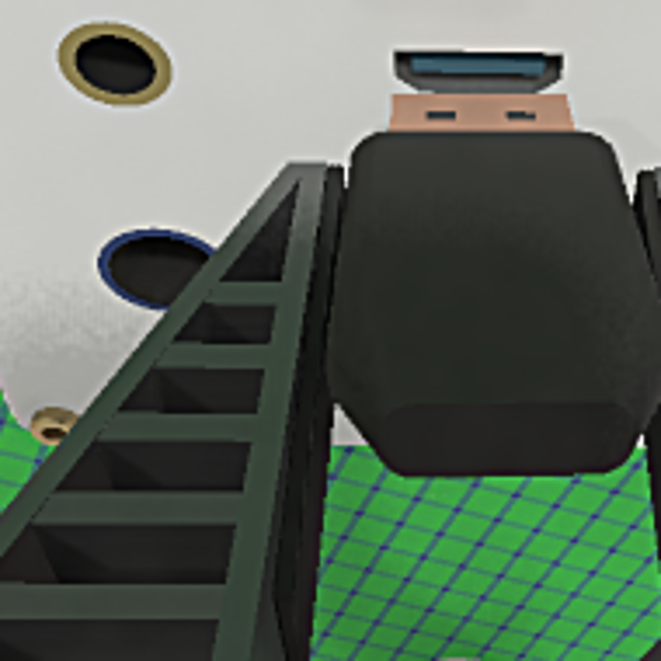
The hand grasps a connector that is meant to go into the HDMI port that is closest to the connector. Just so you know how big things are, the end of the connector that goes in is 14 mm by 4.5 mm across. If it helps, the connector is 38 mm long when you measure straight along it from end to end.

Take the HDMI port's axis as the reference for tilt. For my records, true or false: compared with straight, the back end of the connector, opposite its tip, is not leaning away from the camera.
True
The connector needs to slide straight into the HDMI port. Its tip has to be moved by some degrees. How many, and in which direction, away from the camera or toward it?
16.5 degrees, toward the camera.
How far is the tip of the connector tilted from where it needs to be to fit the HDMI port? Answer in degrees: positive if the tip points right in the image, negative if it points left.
-2.2°
